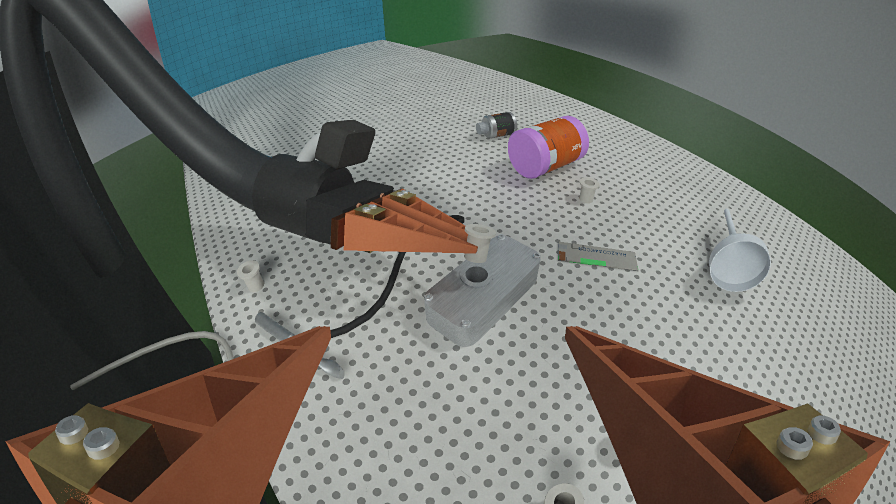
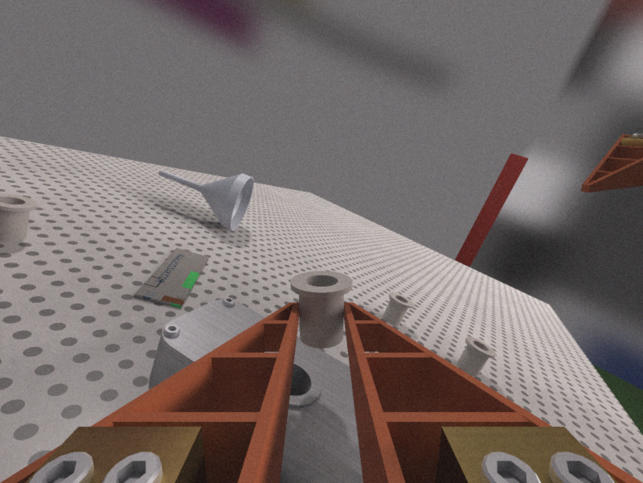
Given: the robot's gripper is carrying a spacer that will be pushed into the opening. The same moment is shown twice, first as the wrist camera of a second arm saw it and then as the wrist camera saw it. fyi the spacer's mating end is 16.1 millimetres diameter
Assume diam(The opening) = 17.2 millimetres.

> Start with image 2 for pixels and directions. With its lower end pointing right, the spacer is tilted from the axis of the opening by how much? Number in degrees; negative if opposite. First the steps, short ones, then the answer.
Lower end at [321, 336]
20 mm back along its center line: [321, 284]
If it were straight, that would be at [341, 289]
The difference has a component of 20.3 px left
At about 2.84 px/mm, that's 20.3 / 2.84 = 7.1 mm
Its rear end leans asin(7.1 / 20) = 21° that way, so its lower end points right
=> 21
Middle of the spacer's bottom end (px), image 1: [475, 257]
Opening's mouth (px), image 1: [476, 274]
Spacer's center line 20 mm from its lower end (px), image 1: [480, 231]
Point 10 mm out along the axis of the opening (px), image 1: [476, 264]
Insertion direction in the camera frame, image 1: [0.03, 0.74, 0.68]
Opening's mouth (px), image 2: [290, 377]
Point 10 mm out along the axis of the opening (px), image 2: [299, 356]
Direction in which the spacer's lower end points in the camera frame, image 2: [0.00, 0.97, 0.22]
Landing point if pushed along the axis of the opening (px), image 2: [301, 381]
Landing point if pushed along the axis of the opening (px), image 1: [474, 278]
